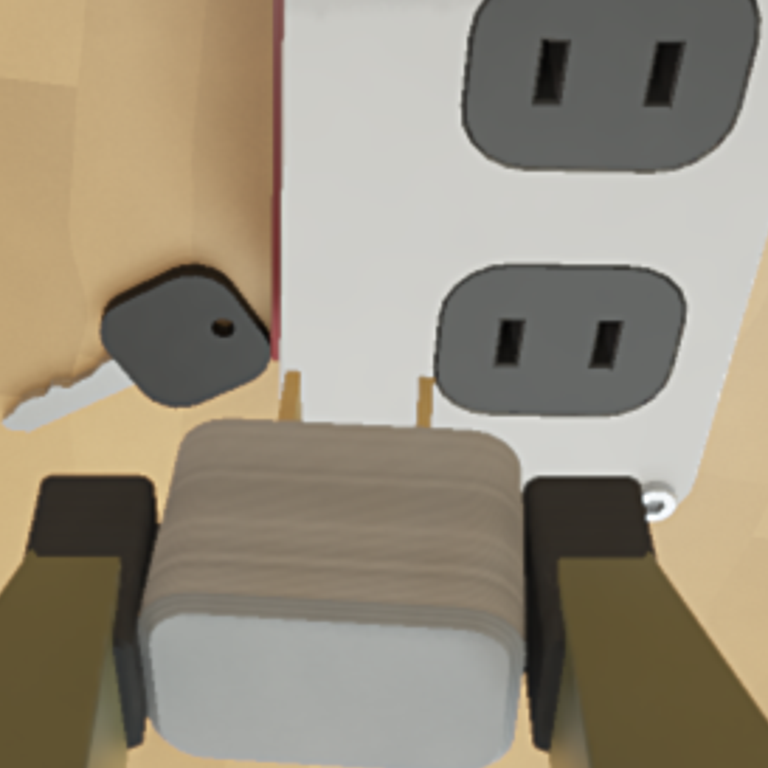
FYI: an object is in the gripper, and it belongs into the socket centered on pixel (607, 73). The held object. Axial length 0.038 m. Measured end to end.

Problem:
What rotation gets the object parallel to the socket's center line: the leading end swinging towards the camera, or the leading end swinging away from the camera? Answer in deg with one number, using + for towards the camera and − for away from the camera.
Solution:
4
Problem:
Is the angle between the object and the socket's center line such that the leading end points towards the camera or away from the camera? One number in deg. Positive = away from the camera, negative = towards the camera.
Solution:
4
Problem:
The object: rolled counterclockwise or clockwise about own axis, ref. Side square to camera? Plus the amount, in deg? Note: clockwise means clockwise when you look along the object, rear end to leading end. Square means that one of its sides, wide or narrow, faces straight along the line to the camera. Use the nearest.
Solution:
Counterclockwise, 4°
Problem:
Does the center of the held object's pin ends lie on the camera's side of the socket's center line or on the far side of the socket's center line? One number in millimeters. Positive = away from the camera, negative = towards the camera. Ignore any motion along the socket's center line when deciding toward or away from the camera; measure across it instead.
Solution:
3.0
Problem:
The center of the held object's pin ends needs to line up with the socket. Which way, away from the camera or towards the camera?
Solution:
Towards
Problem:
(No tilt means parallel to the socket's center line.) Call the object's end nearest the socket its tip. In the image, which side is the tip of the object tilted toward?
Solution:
Right
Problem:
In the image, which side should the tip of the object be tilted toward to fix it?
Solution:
Left
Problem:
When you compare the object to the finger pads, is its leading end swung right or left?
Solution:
Right
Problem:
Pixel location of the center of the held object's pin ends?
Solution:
(359, 397)
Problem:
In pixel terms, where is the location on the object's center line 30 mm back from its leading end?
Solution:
(335, 621)
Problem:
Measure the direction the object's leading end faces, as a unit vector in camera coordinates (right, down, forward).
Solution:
[0.10, -0.69, 0.71]
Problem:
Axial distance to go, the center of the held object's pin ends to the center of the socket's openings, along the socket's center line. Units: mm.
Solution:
45.0 mm
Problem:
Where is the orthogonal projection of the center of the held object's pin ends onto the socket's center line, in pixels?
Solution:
(667, 329)
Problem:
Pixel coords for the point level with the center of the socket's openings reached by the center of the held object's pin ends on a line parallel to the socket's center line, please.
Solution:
(354, 139)
